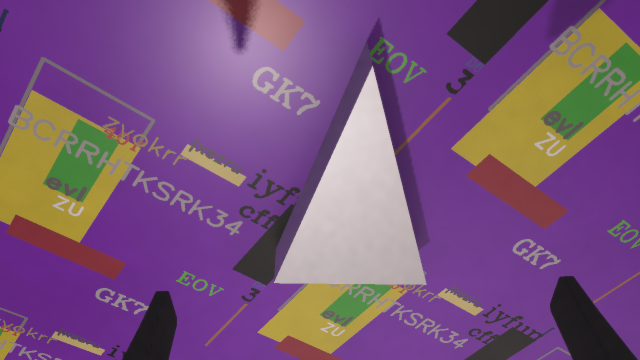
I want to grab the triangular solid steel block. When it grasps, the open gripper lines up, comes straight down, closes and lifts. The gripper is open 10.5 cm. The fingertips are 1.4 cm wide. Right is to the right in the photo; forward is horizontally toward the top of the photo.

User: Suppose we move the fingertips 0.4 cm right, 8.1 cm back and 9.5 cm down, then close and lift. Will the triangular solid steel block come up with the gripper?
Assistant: No.

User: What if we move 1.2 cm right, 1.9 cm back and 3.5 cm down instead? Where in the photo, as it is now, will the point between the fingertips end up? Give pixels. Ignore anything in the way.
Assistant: (387, 258)

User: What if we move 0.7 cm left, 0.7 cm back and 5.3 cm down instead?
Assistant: (332, 198)

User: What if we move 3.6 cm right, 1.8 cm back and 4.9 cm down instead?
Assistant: (447, 227)

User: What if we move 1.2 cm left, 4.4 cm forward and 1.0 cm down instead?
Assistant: (321, 145)
